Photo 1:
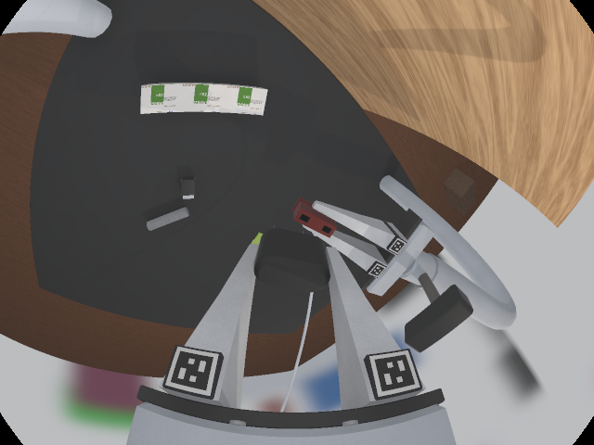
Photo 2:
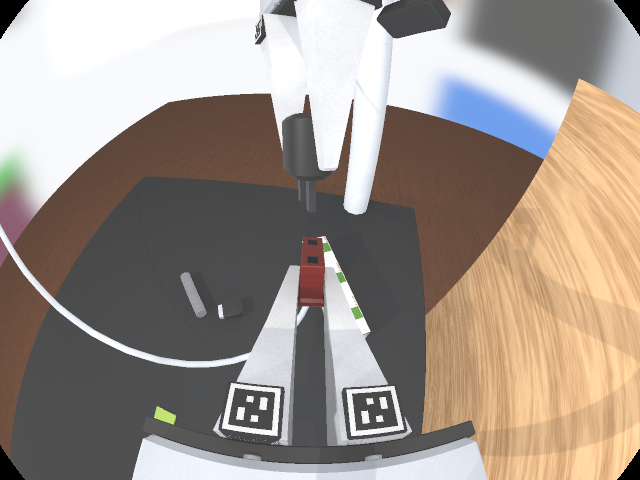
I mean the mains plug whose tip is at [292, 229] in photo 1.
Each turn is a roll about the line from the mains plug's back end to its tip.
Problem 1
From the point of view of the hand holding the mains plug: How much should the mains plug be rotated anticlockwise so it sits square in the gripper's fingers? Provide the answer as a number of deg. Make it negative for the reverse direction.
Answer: 11
